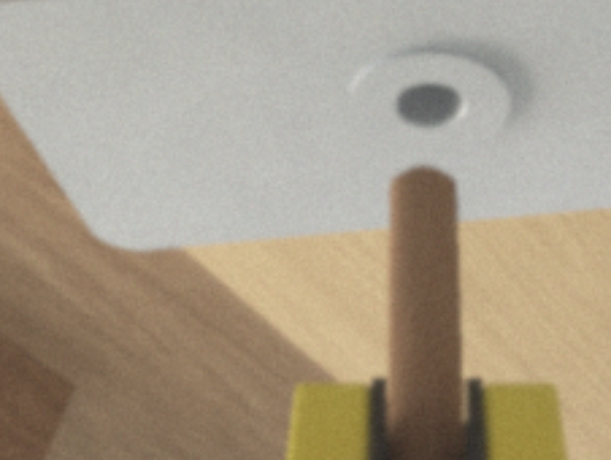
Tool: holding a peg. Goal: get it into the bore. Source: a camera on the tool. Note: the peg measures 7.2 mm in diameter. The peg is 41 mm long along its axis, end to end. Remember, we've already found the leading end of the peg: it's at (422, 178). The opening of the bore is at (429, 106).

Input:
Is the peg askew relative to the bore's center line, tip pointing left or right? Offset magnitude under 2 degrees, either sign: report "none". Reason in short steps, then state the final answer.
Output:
Tip at (422, 178)
30 mm back along its center line: (426, 441)
If it were straight, that would be at (424, 441)
The difference has a component of 1.9 px right
At about 10.7 px/mm, that's 1.9 / 10.7 = 0.2 mm
Its back end leans asin(0.2 / 30) = 0° that way
So: none
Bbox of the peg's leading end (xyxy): [400, 165, 445, 191]
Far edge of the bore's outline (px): (430, 126)
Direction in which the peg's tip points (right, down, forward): [-0.01, -0.82, 0.57]
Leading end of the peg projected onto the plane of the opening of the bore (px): (422, 99)
